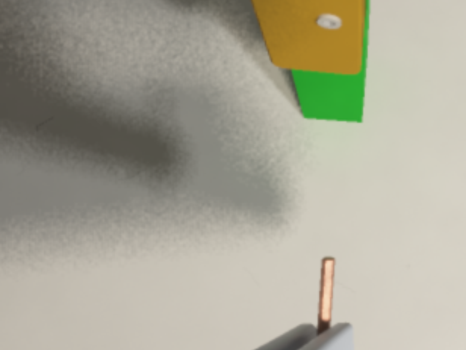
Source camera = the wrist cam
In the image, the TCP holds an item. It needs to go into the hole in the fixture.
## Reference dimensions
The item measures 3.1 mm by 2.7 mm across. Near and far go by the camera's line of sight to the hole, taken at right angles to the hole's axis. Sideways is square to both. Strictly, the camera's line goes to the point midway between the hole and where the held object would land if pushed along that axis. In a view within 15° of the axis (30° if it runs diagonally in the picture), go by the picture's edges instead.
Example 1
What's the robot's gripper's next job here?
Tilt the item's rear end 22° nearer to the camera, pivoting on its tip. Twist it 19° clockwise, as seen from its rear end. Shift the item 5 mm to the left. Then guide it straight in.
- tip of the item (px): (328, 258)
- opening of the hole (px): (329, 23)
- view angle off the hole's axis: 64°
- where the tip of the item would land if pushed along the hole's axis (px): (349, 25)
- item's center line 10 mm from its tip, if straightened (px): (324, 301)
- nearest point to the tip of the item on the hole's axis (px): (305, 258)
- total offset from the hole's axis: 5 mm
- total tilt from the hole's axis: 22°
